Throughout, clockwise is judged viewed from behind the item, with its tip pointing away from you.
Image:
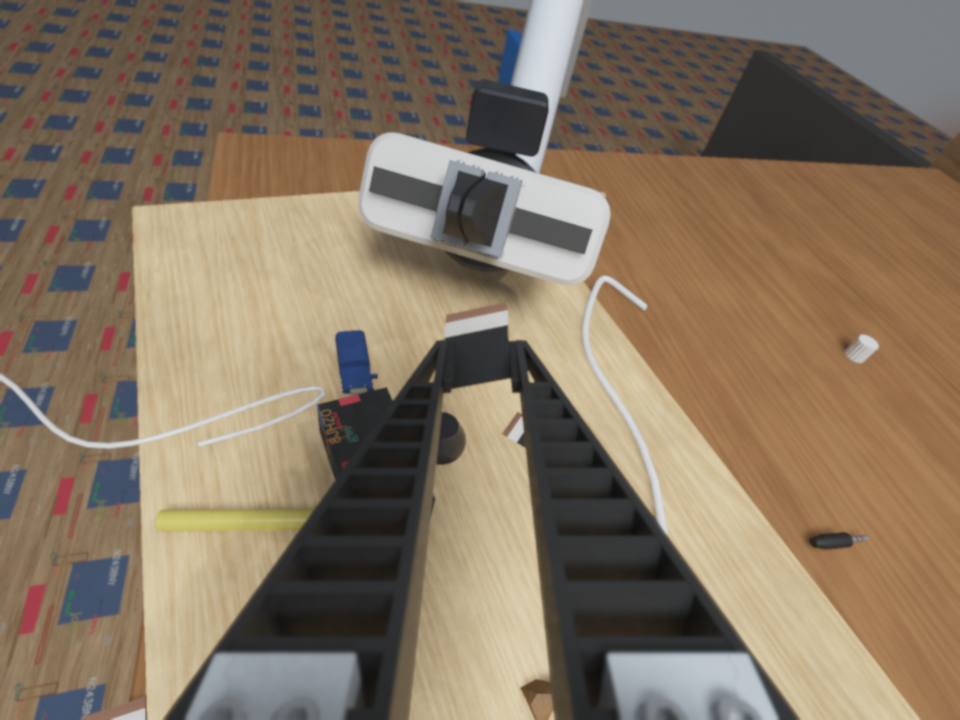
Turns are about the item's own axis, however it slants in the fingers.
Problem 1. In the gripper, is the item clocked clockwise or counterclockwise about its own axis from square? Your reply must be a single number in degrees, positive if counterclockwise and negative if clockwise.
17
